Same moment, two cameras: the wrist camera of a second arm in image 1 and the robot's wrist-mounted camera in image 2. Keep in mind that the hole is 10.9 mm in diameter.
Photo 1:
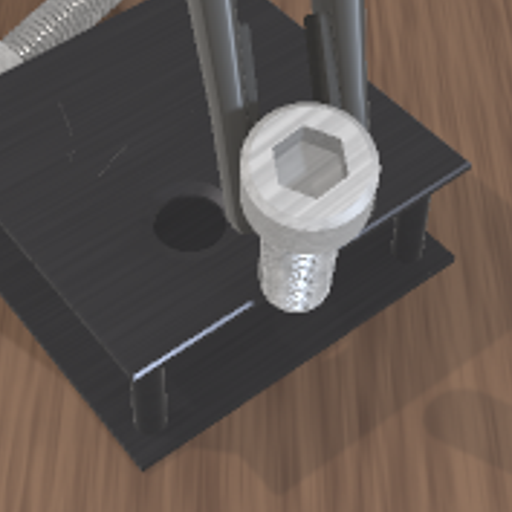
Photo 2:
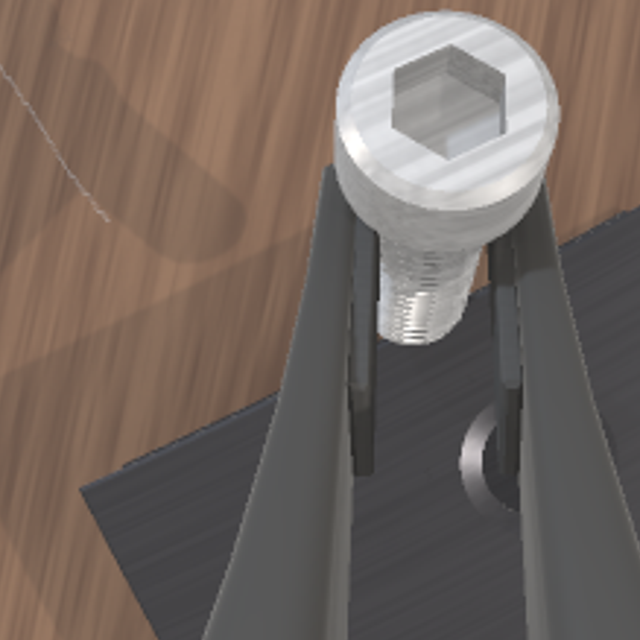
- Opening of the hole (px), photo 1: [189, 219]
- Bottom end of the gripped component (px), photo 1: [294, 279]
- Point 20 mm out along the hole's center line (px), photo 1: [186, 125]
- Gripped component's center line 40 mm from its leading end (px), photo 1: [309, 167]
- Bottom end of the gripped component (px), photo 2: [412, 297]
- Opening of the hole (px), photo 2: [539, 462]
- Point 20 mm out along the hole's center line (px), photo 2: [560, 487]
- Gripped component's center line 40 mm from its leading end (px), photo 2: [447, 111]
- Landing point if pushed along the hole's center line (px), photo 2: [411, 297]
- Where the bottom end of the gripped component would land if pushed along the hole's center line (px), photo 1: [293, 295]
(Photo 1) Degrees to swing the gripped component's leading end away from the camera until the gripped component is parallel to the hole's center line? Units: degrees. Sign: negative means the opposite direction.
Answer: -19.2
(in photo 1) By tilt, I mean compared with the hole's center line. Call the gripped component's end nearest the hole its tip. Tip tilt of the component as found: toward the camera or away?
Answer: As found, the tip is tilted 19.2° away from the camera.
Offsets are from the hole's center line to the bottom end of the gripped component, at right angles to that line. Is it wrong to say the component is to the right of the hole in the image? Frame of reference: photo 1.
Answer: No
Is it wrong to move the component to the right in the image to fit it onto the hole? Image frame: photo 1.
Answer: Yes
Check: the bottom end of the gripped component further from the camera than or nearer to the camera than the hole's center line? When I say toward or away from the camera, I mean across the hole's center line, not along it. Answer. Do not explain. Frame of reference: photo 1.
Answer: Nearer
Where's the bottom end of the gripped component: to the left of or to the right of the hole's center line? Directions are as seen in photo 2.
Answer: Left
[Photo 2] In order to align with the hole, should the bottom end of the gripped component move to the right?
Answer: Yes
